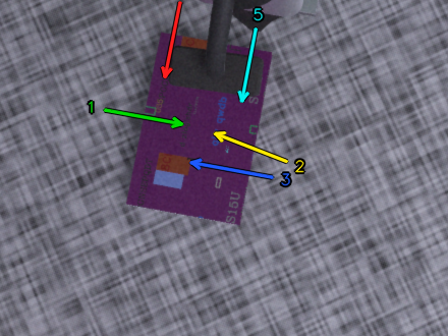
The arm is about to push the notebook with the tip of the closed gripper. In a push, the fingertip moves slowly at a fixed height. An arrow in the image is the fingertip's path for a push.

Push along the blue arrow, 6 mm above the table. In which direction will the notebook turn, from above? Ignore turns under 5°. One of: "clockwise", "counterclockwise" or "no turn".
clockwise

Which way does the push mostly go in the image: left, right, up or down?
left

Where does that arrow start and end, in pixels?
From (272, 177) to (191, 162)
